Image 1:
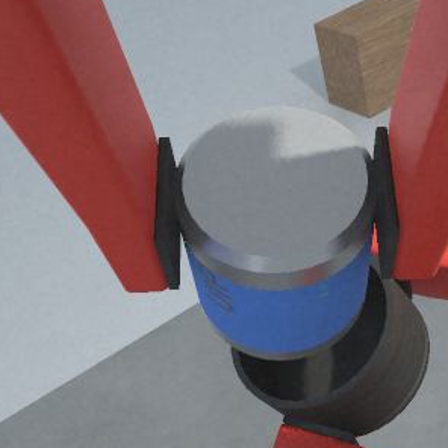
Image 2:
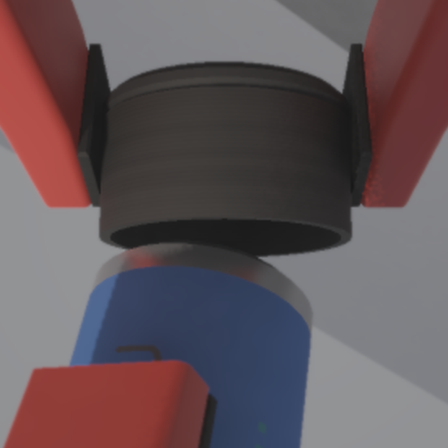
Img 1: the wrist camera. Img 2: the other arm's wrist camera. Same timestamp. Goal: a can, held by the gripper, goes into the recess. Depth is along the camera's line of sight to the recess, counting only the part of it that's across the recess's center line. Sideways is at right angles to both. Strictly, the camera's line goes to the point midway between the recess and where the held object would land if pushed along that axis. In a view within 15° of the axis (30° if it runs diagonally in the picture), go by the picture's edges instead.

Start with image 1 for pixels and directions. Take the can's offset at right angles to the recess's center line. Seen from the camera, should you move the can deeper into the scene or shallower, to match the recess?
Shallower

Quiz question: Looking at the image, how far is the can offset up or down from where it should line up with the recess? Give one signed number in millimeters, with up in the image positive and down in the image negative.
+1.6 mm

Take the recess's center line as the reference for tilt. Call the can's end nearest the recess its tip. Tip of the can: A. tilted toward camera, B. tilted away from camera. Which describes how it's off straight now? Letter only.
B

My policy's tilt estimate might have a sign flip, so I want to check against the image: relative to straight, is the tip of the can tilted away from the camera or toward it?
The tip is tilted away from the camera.

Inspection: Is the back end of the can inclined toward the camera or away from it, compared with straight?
The back end is inclined 19° toward the camera.

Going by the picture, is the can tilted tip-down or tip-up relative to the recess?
tip-down
